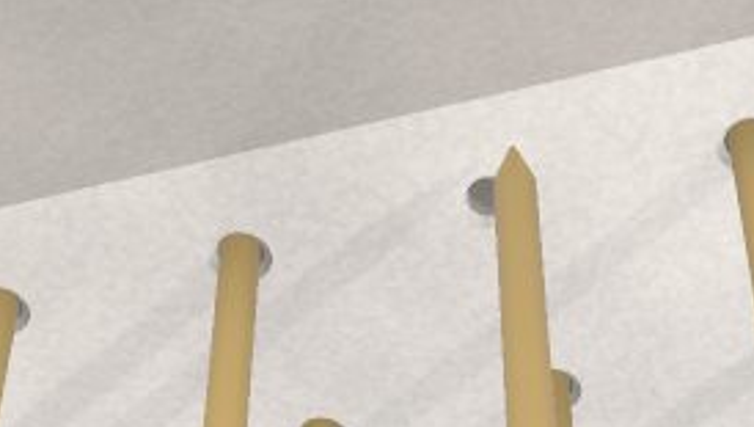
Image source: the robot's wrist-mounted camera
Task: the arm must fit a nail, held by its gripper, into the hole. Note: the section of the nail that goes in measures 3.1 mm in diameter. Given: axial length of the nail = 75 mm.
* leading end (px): [512, 149]
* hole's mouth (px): [490, 202]
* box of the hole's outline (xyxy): [466, 182, 514, 221]
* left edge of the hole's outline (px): [466, 203]
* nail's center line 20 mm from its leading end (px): [523, 309]
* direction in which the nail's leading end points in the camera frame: [-0.05, -0.70, 0.71]
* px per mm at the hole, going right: 13.1
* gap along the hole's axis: 1.8 mm
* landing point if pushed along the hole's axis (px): [511, 134]
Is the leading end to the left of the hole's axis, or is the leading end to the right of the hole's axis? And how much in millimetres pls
1.9 mm right
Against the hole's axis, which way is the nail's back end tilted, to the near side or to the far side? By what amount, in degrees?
4.1 degrees to the near side
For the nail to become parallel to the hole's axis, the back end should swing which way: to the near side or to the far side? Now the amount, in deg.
4.1 degrees to the far side
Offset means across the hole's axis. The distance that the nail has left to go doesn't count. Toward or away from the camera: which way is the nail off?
Toward the camera
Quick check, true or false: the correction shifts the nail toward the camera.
False
